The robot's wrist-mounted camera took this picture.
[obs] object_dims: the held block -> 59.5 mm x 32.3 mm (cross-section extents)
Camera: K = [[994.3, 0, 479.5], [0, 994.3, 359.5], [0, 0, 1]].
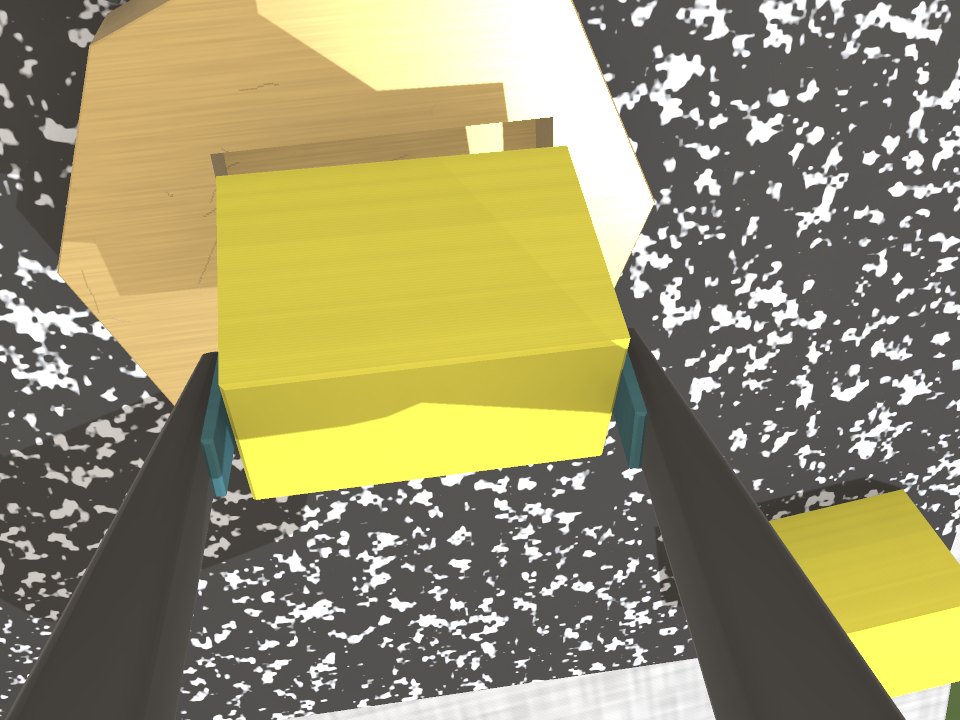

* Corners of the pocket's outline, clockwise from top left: [210, 154], [553, 116], [554, 285], [247, 323]
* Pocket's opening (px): [394, 224]
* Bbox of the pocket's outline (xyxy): [210, 116, 554, 323]
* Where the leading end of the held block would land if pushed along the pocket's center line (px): [392, 195]
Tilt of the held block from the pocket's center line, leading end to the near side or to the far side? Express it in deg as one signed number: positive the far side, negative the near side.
-18.5
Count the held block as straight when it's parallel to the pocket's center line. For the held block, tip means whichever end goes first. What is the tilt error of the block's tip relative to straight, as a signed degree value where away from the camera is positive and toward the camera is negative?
-18.5°
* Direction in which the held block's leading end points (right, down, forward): [-0.17, -0.79, 0.59]
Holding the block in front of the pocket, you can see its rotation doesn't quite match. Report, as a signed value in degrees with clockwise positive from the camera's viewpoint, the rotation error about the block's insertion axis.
+1.9 degrees
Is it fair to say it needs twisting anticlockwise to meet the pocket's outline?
Yes
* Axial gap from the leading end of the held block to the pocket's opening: 13.4 mm
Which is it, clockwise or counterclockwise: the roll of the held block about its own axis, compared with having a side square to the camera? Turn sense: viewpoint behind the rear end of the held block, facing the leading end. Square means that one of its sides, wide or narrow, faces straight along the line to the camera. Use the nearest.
Clockwise
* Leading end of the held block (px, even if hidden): [398, 226]
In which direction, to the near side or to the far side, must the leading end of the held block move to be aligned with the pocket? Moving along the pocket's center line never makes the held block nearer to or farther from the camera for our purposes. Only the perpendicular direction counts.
Far side
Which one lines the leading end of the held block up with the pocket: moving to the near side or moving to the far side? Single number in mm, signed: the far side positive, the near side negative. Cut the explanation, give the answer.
6.2
